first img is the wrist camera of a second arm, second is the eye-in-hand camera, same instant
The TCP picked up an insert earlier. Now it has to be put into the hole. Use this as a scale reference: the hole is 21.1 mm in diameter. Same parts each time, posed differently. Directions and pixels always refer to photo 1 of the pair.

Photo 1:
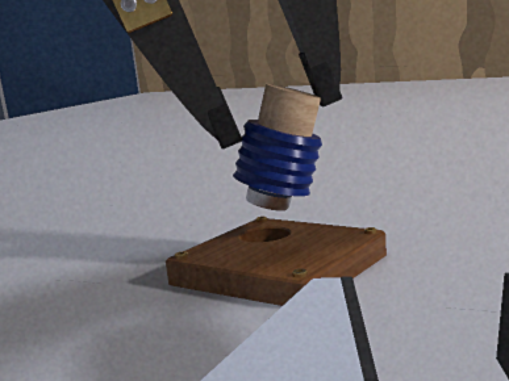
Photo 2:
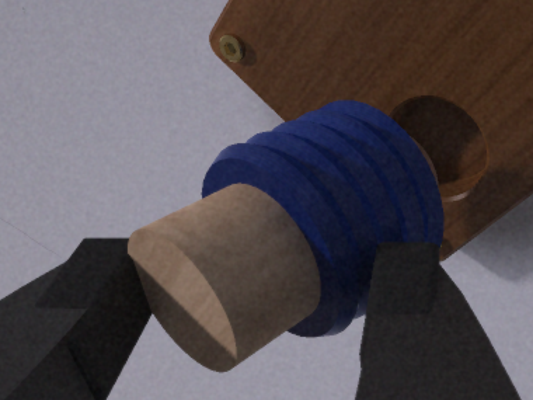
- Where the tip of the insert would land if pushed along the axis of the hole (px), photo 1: [270, 234]

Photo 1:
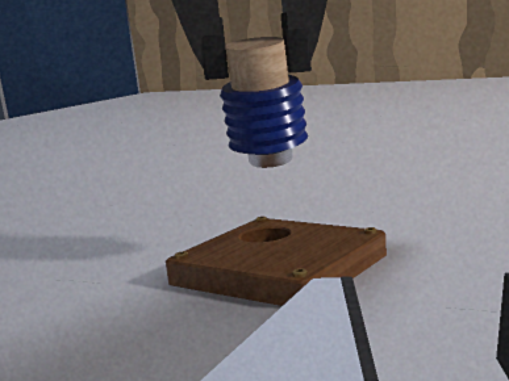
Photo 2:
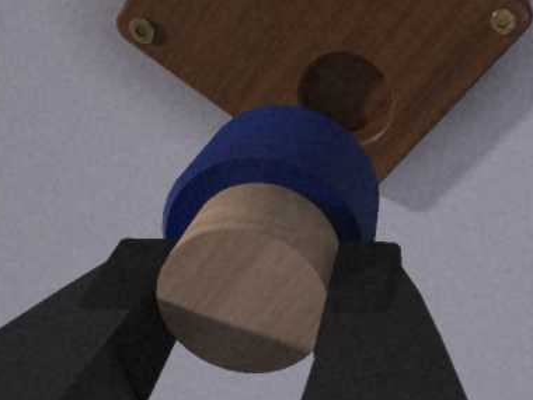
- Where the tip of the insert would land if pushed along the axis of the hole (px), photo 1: [277, 230]

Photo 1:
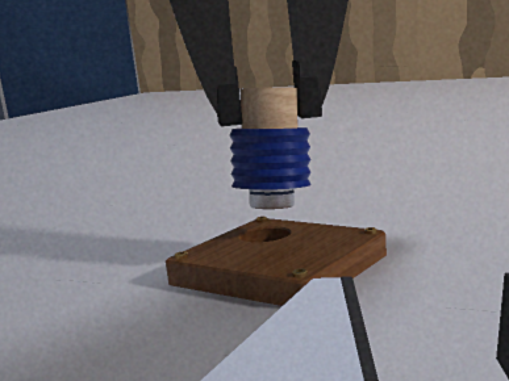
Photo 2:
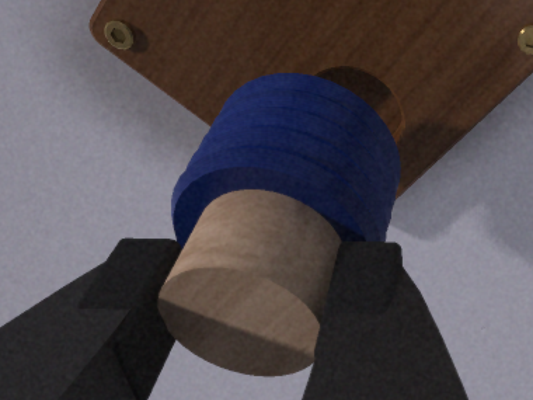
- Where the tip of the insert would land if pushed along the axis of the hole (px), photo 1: [274, 235]
